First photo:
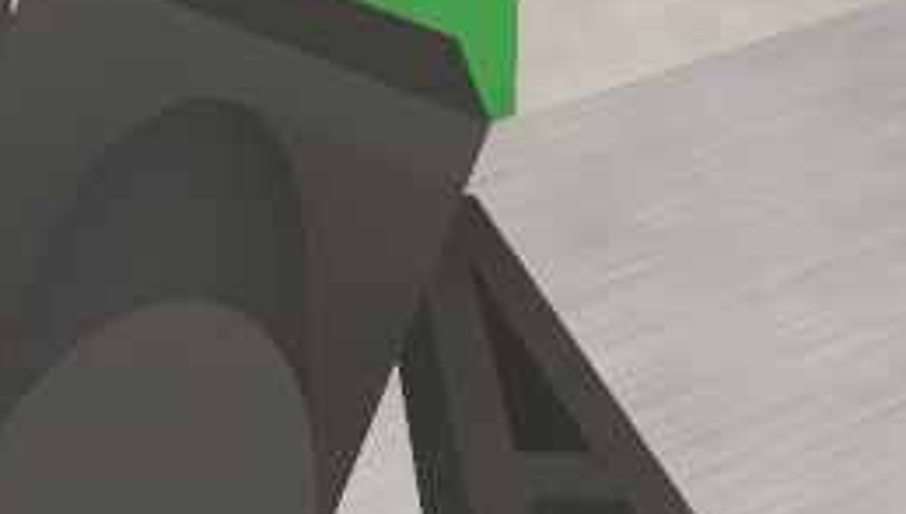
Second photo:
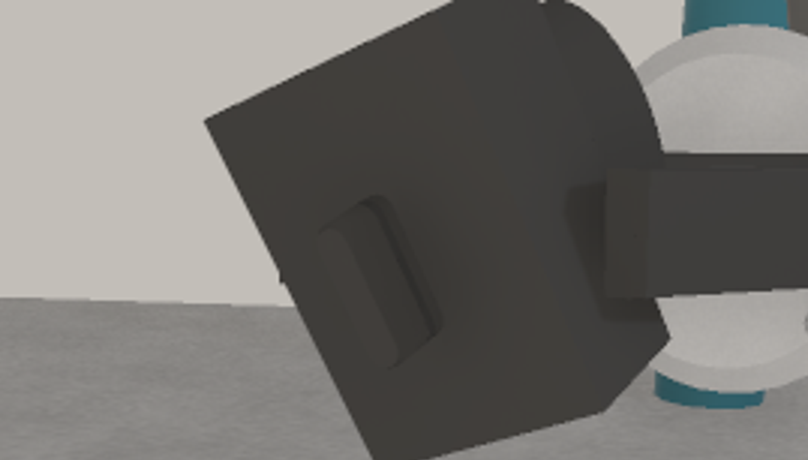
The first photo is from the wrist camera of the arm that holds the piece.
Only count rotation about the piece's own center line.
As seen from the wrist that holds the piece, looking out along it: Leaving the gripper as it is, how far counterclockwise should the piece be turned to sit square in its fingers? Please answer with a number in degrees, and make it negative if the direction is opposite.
19

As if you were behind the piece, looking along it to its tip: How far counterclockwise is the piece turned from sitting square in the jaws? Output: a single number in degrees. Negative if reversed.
-19

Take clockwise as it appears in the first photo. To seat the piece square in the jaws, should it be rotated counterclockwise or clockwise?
Counterclockwise

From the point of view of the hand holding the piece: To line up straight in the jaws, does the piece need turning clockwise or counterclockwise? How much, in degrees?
Counterclockwise, 19 degrees
